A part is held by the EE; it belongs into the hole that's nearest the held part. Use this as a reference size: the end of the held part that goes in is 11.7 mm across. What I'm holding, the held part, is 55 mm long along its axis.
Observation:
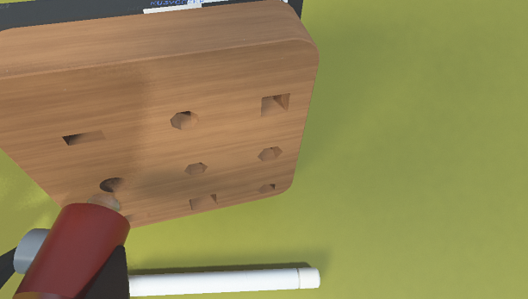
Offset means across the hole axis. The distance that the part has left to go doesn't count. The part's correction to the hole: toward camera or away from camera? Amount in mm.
Away from camera, 10 mm.
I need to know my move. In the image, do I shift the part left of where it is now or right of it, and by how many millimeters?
Right of it, 3 mm
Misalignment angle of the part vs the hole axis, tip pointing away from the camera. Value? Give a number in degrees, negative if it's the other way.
+1
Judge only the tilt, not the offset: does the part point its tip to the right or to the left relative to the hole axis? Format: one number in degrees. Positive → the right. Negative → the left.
+18
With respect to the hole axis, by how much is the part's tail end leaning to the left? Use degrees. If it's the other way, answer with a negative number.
+18
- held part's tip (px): (105, 201)
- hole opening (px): (115, 185)
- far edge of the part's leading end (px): (104, 207)
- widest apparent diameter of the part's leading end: 28 px
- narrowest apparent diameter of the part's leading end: 13 px
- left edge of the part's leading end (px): (91, 198)
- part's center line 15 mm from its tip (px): (86, 241)
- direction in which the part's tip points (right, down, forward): [0.05, -0.63, 0.78]
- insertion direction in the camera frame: [-0.23, -0.70, 0.68]
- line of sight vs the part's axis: 63°
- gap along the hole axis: 12 mm
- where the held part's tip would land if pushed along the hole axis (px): (108, 173)
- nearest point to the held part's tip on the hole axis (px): (113, 212)
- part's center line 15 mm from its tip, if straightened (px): (101, 242)
